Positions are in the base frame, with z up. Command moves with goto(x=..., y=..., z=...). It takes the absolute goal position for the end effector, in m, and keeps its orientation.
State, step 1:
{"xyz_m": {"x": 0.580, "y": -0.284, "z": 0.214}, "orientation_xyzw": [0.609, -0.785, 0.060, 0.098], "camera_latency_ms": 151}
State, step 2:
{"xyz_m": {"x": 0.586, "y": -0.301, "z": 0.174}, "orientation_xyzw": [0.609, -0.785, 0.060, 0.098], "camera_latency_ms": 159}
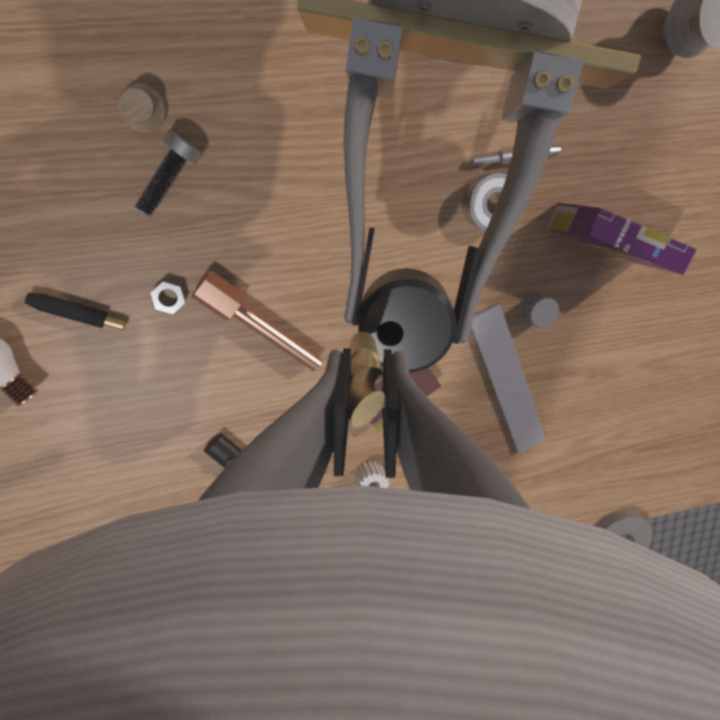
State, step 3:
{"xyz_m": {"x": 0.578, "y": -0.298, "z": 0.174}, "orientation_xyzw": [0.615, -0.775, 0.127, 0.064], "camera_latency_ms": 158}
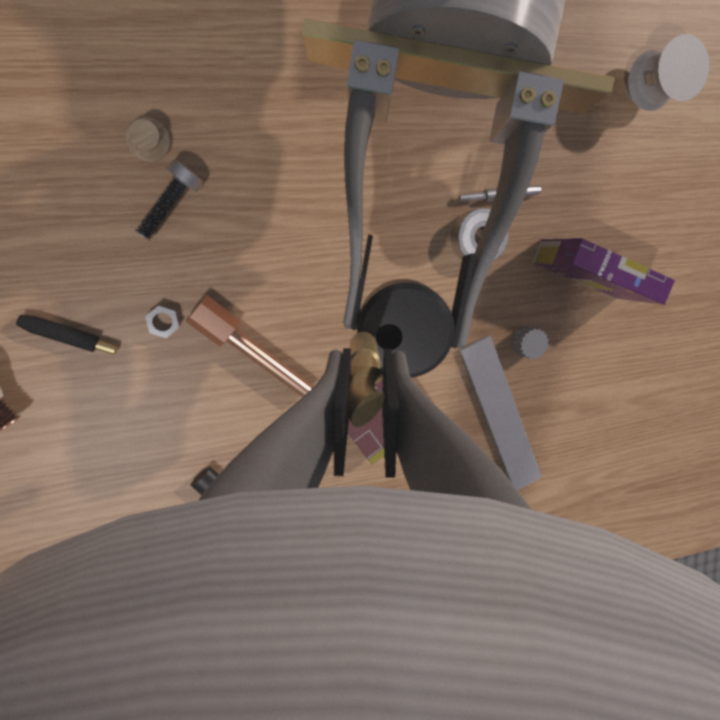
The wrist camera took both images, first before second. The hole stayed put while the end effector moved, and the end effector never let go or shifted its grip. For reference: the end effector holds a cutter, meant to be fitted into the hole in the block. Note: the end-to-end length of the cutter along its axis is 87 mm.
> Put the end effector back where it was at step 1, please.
goto(x=0.580, y=-0.284, z=0.214)
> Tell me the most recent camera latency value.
158 ms
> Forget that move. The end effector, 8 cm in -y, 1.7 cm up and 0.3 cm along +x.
goto(x=0.581, y=-0.378, z=0.191)
